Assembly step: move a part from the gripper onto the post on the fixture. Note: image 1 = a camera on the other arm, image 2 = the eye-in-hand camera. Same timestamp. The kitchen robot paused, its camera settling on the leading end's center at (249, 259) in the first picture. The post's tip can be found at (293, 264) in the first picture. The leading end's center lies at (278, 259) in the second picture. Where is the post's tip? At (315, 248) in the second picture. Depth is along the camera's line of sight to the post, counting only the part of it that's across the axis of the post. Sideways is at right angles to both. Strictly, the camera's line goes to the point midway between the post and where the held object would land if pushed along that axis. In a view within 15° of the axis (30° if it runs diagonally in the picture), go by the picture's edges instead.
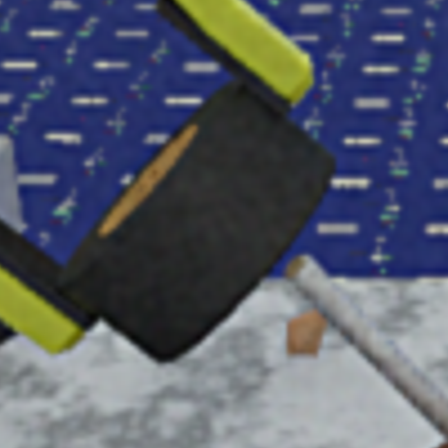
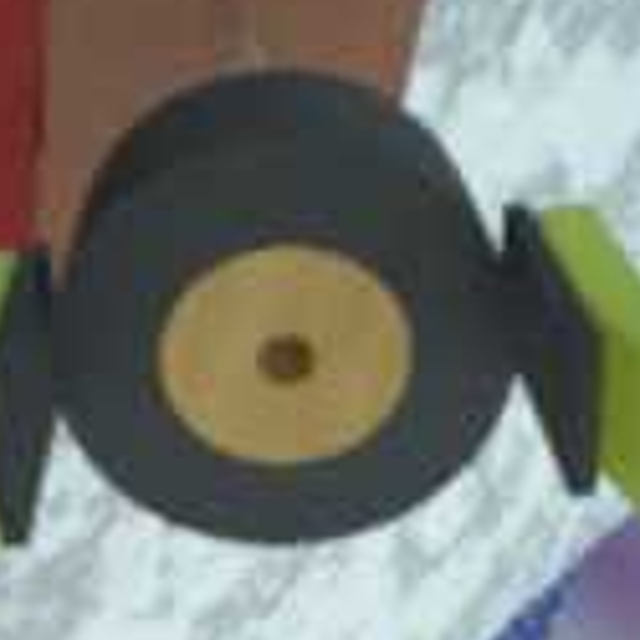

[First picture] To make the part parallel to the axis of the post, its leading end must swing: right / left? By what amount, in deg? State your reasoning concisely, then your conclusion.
Leading end at (249, 259)
20 mm back along its center line: (153, 183)
If it were straight, that would be at (165, 176)
The difference has a component of 13.6 px left
At about 6.34 px/mm, that's 13.6 / 6.34 = 2.1 mm
Its rear end leans asin(2.1 / 20) = 6° that way, so its leading end points right
So: 6 deg left

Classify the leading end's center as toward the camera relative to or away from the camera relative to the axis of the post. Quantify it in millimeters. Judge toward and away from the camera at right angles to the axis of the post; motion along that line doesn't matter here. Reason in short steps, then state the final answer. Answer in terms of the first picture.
The first picture: leading end at (249, 259), post at (293, 264)
The second picture: leading end at (278, 259), post at (315, 248)
Let g be the gap along the axis, d the offset away from the first picture's camera, and s the offset to the right in the first picture
s ≈ -4.6 mm
In the first picture it looks 5.7 mm out along the axis: 0.94 g + 0.34 d = 5.7
In the second picture it looks -0.2 mm out along the axis: 0.57 g - 0.82 d + 0.08 s = -0.2
Solving: g = 4.9 mm, d = 3.2 mm
So: 3.2 mm away

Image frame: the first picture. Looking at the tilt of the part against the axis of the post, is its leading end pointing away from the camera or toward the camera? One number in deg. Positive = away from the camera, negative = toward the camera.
-8
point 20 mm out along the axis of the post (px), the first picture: (211, 181)
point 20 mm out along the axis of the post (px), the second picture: (354, 353)
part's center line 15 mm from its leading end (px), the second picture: (284, 328)
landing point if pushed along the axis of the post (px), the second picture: (270, 236)
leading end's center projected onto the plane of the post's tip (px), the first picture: (268, 278)

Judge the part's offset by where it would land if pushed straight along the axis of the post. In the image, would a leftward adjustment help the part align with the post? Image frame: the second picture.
No

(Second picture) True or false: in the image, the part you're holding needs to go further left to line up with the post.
False
